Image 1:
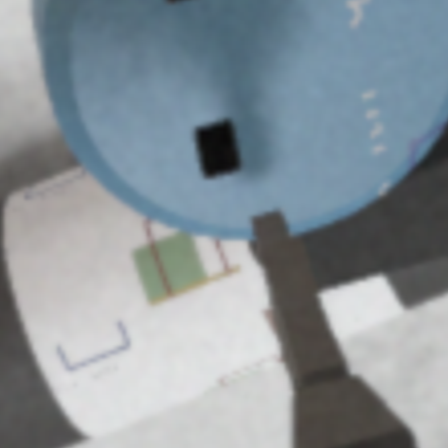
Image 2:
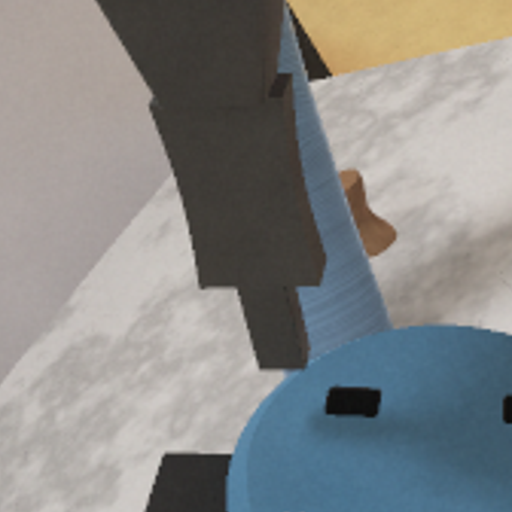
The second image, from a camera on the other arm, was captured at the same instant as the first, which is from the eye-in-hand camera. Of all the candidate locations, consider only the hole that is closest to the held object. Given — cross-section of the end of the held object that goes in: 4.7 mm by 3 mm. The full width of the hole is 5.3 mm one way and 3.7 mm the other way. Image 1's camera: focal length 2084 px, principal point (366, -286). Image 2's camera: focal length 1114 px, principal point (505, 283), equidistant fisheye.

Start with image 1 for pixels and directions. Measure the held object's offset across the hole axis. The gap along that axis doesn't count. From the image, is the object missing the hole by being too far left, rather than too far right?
No
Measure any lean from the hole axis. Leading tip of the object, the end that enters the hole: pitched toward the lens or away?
Toward the lens
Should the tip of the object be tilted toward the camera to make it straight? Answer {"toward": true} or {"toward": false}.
{"toward": false}
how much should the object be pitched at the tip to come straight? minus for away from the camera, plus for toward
-3°
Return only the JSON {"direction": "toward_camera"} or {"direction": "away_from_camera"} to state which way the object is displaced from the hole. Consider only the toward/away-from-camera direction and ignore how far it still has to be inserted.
{"direction": "away_from_camera"}
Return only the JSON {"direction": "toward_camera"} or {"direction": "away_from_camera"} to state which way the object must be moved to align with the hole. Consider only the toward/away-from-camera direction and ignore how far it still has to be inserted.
{"direction": "toward_camera"}
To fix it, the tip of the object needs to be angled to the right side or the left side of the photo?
It needs to be angled to the left side.
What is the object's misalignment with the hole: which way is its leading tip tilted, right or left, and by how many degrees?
Right, 2 degrees
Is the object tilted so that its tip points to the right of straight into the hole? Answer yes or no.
yes
